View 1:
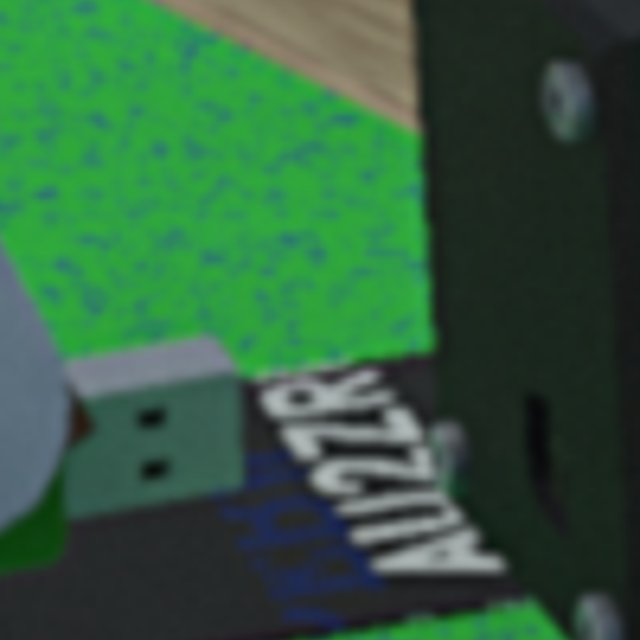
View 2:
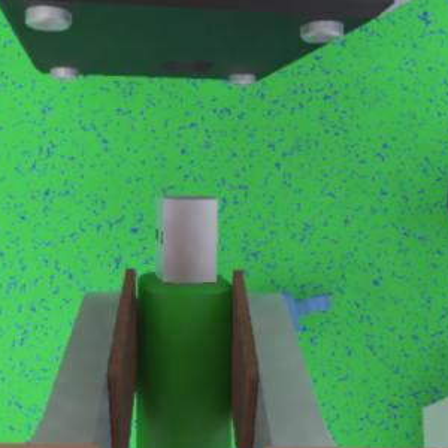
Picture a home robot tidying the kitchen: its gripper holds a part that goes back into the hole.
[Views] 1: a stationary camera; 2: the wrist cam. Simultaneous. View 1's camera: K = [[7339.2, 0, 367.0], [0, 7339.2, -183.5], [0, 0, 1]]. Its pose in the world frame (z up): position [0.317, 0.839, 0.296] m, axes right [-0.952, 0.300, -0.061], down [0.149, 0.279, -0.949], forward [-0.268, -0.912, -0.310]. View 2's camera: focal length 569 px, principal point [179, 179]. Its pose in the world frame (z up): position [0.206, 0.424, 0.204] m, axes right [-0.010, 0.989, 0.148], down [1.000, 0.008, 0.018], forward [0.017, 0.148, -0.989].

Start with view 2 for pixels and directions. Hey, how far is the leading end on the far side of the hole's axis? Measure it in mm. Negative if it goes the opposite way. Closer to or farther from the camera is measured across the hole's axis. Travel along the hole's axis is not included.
-7.2

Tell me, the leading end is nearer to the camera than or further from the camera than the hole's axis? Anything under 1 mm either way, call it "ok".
Nearer

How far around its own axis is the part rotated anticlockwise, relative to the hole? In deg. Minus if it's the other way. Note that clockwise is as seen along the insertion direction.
-5

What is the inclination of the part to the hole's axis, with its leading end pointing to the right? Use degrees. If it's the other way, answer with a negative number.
0
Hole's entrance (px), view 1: [545, 459]
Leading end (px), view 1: [227, 401]
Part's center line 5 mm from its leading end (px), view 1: [148, 416]
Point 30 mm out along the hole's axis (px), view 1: [79, 544]
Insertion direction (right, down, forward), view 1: [0.95, -0.15, 0.27]
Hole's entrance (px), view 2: [186, 66]
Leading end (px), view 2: [184, 195]
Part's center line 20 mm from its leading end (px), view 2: [183, 334]
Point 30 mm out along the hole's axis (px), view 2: [184, 259]
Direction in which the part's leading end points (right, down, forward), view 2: [0.01, -1.00, -0.02]
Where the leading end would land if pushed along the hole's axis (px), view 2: [186, 57]
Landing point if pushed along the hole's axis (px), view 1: [533, 347]
